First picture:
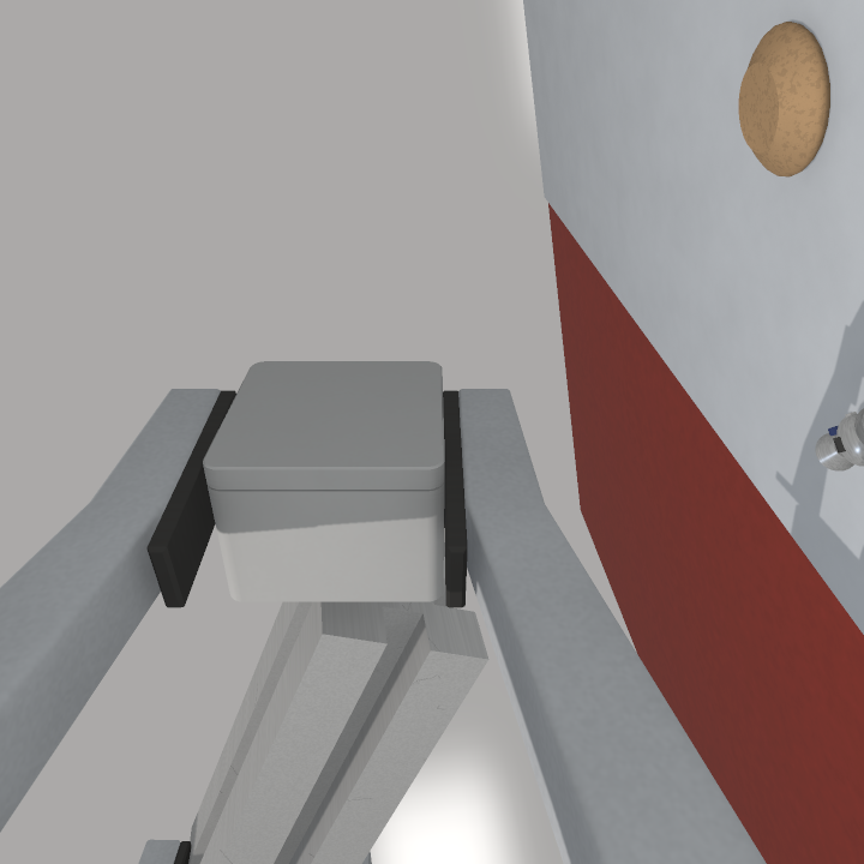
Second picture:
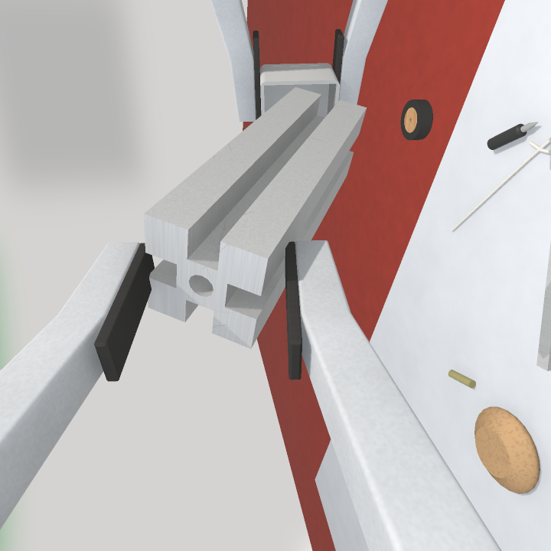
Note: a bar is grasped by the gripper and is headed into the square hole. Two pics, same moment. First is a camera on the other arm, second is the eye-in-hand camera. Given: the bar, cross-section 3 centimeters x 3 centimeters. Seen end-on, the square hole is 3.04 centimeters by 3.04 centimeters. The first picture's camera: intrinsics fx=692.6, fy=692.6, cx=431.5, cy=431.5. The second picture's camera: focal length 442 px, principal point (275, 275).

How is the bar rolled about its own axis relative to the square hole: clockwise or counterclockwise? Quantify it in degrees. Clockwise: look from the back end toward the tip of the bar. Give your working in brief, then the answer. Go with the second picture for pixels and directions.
Across its tip, its midline runs from (288, 123) to (356, 143)
Matched to the square hole, that would run from (288, 128) to (357, 137)
So it's rolled about 10° clockwise
Answer: 10° clockwise

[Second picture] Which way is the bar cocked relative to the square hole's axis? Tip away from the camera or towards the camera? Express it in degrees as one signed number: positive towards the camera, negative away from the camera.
-9

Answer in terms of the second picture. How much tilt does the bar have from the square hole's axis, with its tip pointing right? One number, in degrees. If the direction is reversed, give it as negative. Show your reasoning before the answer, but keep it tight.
Tip at (322, 133)
50 mm back along its center line: (282, 183)
If it were straight, that would be at (339, 194)
The difference has a component of 52.9 px left
At about 3.0 px/mm, that's 52.9 / 3.0 = 17.6 mm
Its back end leans asin(17.6 / 50) = 21° that way, so its tip points right
Answer: 21

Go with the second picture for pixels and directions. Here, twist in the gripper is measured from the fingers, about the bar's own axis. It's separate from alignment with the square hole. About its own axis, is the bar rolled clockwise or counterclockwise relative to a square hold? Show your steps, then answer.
Across its tip, its midline runs from (288, 123) to (356, 143)
Square in the fingers, that would run from (288, 129) to (357, 137)
So it's rolled about 10° clockwise
Answer: clockwise

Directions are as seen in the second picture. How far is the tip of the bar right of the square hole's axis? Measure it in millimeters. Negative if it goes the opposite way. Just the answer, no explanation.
8.2

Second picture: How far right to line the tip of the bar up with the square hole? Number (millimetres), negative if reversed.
-8.2

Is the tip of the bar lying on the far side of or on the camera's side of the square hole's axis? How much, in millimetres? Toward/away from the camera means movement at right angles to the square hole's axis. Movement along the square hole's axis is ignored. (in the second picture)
2.9 mm to the far side

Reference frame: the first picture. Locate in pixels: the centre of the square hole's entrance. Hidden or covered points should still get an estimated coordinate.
(346, 531)

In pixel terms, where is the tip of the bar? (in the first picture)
(398, 583)

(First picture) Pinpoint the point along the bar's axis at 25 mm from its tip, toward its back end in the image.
(353, 672)

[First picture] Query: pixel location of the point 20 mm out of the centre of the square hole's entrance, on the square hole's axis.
(353, 614)

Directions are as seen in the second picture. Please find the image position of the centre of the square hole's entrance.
(299, 120)

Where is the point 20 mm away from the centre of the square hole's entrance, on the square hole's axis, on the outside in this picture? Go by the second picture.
(303, 139)

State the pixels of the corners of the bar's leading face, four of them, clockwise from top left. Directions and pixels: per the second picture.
(295, 87), (366, 107), (346, 175), (283, 155)

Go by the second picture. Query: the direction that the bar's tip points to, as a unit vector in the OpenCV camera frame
[0.35, -0.58, 0.74]

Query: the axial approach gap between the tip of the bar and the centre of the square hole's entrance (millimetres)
12.7

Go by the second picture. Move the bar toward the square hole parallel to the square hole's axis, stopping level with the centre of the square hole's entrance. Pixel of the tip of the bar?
(318, 121)

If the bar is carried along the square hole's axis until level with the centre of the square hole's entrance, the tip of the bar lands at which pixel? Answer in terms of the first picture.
(396, 529)

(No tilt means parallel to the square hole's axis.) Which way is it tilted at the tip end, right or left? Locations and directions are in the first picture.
right
